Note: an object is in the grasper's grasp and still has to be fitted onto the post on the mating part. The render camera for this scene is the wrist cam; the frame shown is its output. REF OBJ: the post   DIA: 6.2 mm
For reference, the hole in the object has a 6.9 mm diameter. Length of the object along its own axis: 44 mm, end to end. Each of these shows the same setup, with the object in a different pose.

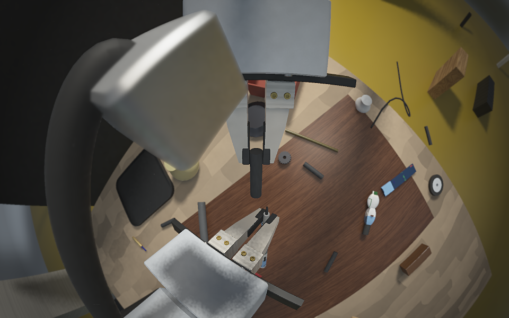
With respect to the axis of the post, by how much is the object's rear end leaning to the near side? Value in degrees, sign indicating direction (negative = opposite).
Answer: 0
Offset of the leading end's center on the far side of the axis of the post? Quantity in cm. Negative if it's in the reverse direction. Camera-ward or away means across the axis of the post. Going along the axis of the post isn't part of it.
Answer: 0.5
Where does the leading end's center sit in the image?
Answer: (255, 194)
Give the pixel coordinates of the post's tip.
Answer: (267, 207)
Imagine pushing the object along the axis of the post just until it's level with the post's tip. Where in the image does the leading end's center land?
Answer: (255, 202)

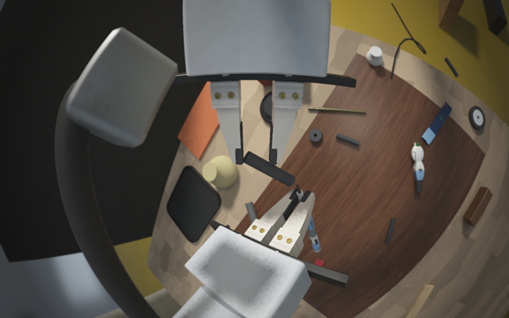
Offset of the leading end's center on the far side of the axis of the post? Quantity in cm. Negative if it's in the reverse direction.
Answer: 0.0
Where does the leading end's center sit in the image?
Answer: (291, 181)
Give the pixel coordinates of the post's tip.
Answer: (297, 185)
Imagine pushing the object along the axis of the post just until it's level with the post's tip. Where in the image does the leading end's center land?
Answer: (293, 186)

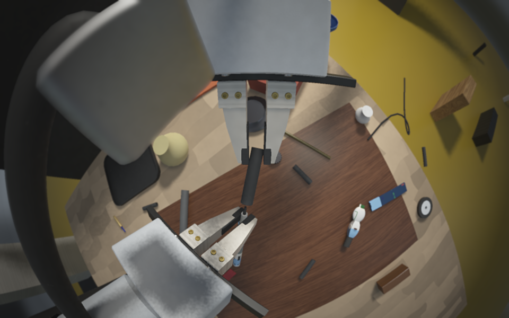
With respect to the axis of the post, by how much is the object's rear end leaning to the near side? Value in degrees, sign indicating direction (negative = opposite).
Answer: -31
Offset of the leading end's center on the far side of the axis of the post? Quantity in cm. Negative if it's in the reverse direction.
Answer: -0.5
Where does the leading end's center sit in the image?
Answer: (246, 203)
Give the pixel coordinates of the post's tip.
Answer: (245, 206)
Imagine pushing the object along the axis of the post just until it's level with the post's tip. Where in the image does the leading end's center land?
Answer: (245, 211)

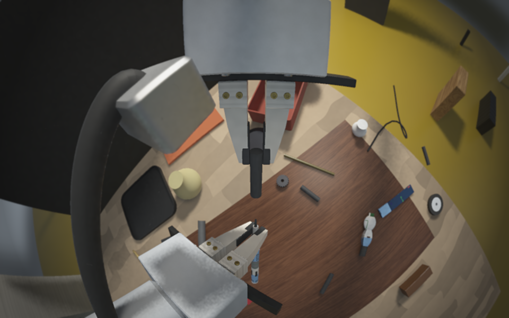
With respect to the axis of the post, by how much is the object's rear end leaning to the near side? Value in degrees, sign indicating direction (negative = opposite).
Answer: 9
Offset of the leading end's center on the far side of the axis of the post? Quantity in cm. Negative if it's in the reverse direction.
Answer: 0.0
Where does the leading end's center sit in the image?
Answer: (255, 194)
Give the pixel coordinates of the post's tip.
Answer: (255, 219)
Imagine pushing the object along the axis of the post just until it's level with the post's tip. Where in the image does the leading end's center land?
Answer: (255, 219)

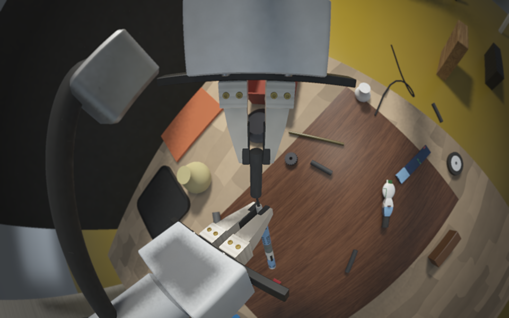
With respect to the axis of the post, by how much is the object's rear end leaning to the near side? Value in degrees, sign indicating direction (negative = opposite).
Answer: 7
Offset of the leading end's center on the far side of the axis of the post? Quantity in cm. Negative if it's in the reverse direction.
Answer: -0.1
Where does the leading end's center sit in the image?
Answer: (255, 194)
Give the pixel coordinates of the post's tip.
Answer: (256, 198)
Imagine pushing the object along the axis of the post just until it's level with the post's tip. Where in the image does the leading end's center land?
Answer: (256, 199)
